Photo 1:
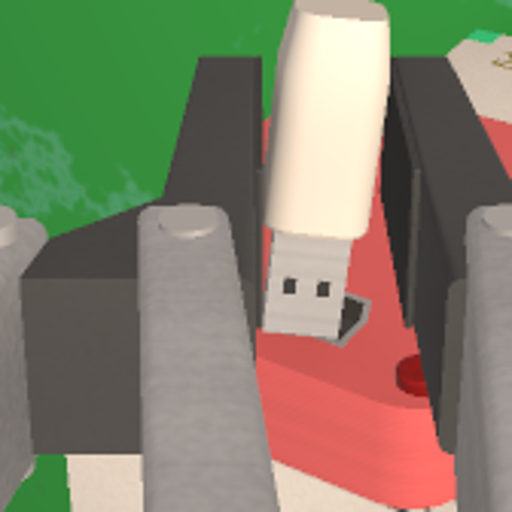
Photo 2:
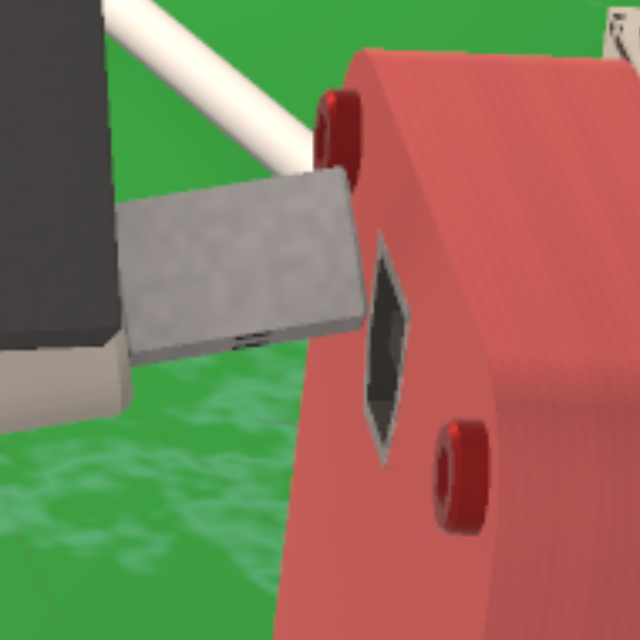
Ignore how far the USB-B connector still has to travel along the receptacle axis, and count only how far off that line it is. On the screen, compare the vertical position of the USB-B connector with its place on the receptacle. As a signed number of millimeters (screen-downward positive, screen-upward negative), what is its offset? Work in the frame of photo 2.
-5.2 mm
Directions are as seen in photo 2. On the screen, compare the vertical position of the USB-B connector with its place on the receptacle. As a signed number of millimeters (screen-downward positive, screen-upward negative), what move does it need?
+5.2 mm
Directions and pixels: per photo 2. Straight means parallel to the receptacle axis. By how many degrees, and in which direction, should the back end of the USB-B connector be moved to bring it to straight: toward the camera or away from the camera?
6°, toward the camera
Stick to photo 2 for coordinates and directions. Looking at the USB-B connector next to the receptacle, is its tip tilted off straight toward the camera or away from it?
Its tip is tilted off toward the camera.
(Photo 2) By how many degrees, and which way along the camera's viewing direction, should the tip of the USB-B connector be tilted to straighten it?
6° away from the camera
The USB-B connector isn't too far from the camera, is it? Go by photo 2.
No, it isn't.
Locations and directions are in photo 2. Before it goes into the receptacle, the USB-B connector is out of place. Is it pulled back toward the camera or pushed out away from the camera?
Pulled back
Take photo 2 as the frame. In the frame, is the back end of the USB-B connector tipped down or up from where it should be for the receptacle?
down
